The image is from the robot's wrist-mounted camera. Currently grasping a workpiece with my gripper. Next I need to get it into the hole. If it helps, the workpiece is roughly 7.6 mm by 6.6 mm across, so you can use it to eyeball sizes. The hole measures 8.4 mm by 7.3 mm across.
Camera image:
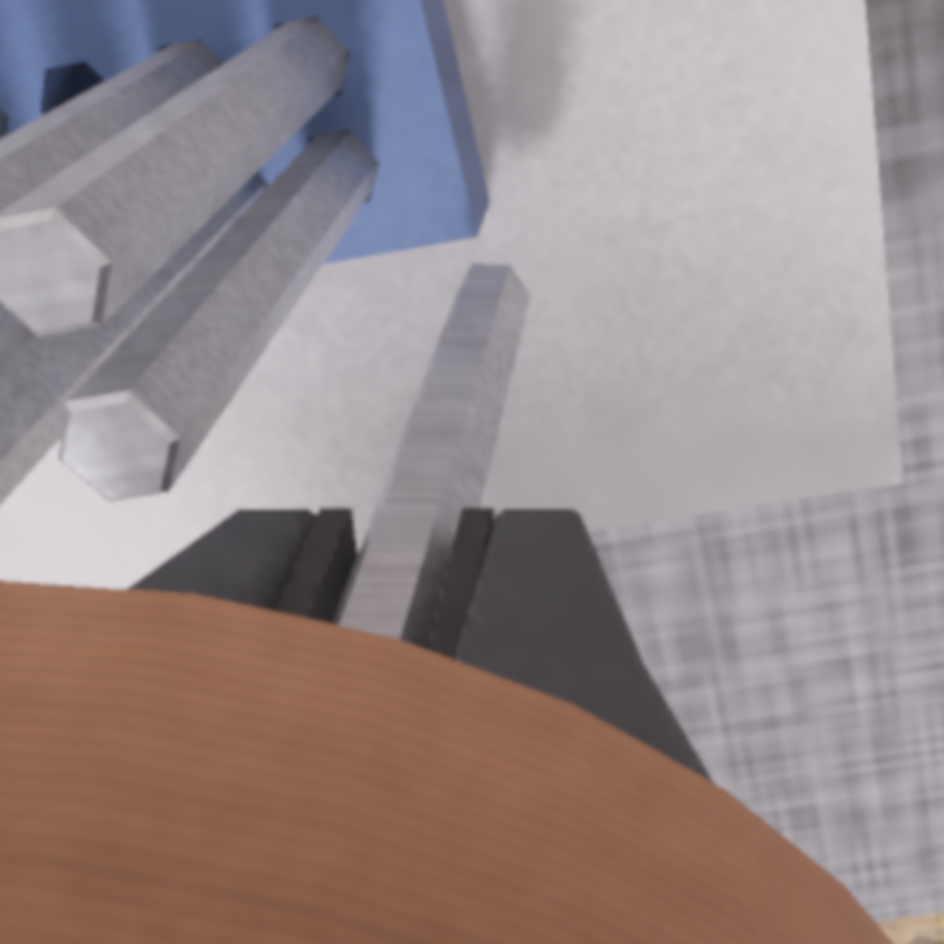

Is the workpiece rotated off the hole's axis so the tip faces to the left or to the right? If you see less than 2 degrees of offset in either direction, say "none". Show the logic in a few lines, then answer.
Tip at (493, 294)
50 mm back along its center line: (414, 551)
If it were straight, that would be at (422, 533)
The difference has a component of 9.9 px to the left
At about 14.59 px/mm, that's 9.9 / 14.59 = 0.7 mm
Its tail end leans asin(0.7 / 50) = 1° that way, so its tip points to the right
Answer: none

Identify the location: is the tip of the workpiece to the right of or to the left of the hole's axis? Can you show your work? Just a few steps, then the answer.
Tip at (493, 294), hole at (79, 103)
Gap along the axis ≈ 7.7 mm
Pushed straight in, it lands at (500, 270)
Its miss has a component of 397.8 px to the right
Scale that way ≈ 9.81 px/mm
Offset = 397.8 / 9.81 = 40.6 mm
Answer: Right

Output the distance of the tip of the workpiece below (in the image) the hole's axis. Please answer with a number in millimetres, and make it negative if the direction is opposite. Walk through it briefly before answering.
Tip at (493, 294), hole at (79, 103)
Gap along the axis ≈ 7.7 mm
Pushed straight in, it lands at (500, 270)
Its miss has a component of 168.1 px toward the bottom of the picture
Scale that way ≈ 10.05 px/mm
Offset = 168.1 / 10.05 = 16.7 mm
Answer: 16.7

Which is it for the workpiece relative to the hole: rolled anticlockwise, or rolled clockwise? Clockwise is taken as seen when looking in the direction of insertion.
Clockwise

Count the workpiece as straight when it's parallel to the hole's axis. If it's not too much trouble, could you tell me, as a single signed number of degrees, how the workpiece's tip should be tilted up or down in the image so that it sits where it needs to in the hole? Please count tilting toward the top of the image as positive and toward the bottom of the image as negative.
-2°

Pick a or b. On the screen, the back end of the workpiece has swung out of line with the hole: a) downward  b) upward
a
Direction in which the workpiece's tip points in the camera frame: [0.01, -0.55, 0.84]
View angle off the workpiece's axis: 21 degrees
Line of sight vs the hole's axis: 24 degrees
